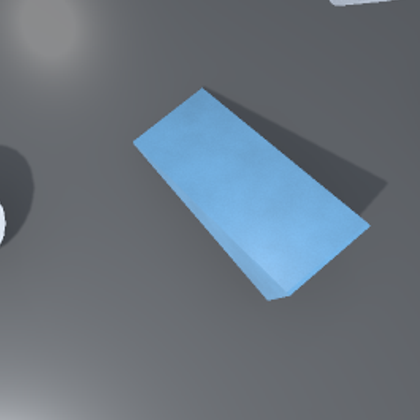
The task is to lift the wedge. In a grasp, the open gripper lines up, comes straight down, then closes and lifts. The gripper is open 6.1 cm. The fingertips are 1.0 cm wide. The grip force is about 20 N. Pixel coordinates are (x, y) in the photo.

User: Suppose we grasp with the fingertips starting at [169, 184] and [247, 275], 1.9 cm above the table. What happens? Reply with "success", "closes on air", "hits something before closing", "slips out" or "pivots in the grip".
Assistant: hits something before closing
